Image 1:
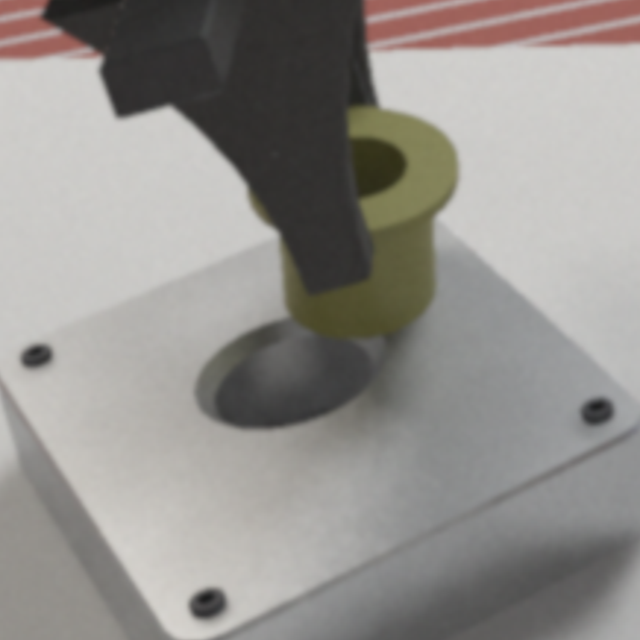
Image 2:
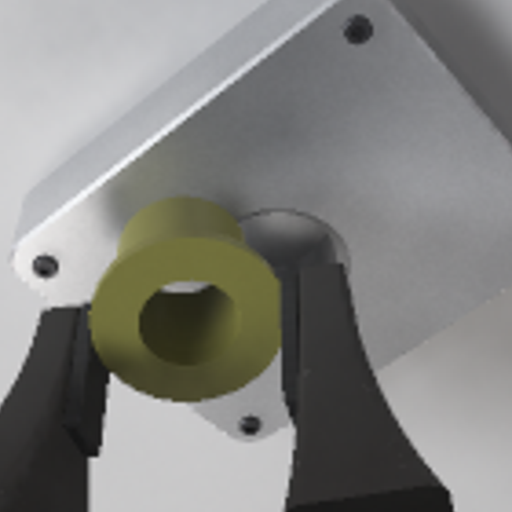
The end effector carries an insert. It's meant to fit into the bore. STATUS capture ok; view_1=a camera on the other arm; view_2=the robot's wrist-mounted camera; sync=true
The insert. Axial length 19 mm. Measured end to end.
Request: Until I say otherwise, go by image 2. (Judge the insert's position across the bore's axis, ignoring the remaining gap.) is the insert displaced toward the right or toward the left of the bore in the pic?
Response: toward the left
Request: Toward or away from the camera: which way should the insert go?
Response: Away from the camera
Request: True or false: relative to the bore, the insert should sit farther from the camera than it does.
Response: True
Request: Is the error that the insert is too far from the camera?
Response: No
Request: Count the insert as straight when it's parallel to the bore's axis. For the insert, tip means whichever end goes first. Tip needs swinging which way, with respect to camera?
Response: Toward the camera.
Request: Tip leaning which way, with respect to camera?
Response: Away from the camera.
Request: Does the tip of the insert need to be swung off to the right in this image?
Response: Yes.
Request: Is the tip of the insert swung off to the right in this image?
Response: No.
